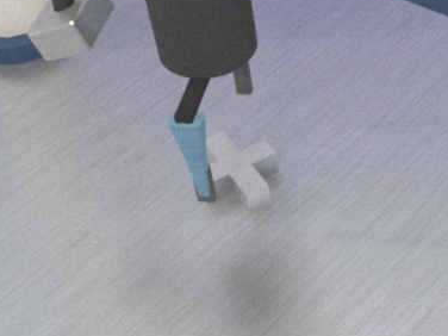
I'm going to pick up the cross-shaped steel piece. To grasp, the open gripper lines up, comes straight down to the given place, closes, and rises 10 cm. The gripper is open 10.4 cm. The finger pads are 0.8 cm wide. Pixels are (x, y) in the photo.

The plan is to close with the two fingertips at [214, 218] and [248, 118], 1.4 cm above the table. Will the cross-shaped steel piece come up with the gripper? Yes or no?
Yes
